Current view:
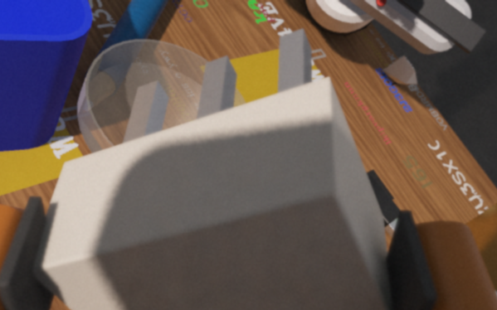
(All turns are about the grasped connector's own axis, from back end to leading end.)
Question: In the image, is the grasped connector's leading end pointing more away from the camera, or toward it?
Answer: away
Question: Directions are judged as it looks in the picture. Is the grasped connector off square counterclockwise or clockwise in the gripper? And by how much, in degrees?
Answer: counterclockwise, 27 degrees
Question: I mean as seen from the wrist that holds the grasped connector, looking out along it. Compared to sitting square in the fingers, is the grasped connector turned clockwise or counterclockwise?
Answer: counterclockwise
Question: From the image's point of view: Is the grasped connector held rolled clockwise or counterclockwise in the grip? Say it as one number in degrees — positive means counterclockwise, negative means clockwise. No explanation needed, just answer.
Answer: 27
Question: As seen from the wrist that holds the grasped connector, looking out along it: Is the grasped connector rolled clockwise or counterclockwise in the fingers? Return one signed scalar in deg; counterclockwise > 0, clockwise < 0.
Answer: 27
